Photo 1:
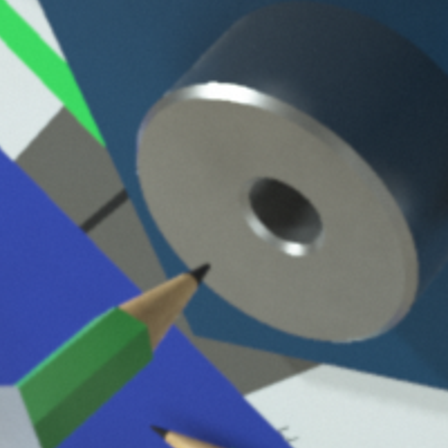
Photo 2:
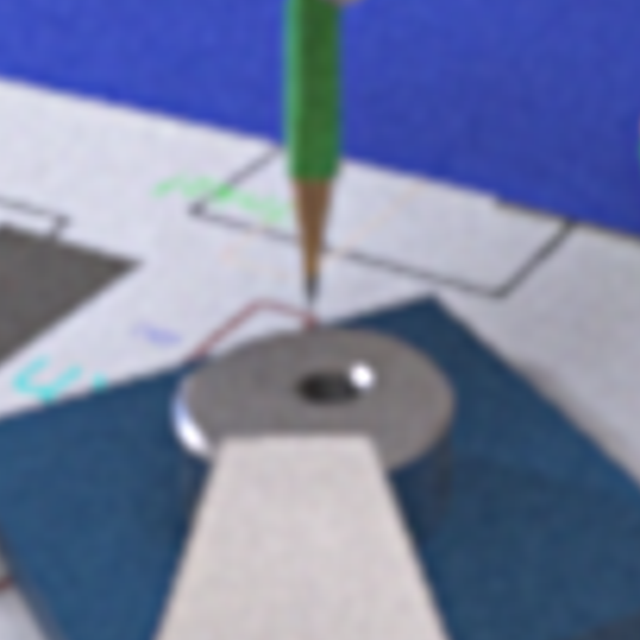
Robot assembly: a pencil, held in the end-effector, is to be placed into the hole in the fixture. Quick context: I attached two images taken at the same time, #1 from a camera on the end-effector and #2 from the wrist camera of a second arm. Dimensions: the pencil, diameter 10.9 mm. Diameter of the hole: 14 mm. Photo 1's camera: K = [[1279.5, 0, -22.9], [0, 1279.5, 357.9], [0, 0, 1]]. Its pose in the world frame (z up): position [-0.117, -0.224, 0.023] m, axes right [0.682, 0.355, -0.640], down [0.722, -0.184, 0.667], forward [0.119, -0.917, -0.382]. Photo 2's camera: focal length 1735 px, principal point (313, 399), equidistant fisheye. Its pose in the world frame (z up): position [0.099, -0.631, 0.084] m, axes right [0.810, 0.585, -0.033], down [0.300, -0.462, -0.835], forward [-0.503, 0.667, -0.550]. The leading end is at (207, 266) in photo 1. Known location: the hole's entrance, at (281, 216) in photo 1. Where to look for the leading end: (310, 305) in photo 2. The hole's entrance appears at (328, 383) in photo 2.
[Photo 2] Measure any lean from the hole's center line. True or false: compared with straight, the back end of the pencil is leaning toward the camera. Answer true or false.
false
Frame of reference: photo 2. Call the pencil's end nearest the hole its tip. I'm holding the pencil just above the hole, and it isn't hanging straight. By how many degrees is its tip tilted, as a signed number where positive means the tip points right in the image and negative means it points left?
-3°
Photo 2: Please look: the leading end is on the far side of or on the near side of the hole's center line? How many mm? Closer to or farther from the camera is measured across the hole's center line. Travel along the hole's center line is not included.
2.0 mm to the far side
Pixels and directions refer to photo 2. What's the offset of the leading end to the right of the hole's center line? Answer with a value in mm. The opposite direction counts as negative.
-3.0
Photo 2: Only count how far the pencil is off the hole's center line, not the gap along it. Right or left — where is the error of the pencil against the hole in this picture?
Left
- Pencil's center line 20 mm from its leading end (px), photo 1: (141, 323)
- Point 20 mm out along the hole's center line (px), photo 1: (211, 295)
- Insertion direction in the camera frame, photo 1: [0.64, -0.67, 0.38]
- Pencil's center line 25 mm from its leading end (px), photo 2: (312, 177)
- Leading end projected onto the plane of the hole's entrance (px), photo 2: (313, 378)
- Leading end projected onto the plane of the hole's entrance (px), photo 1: (266, 200)
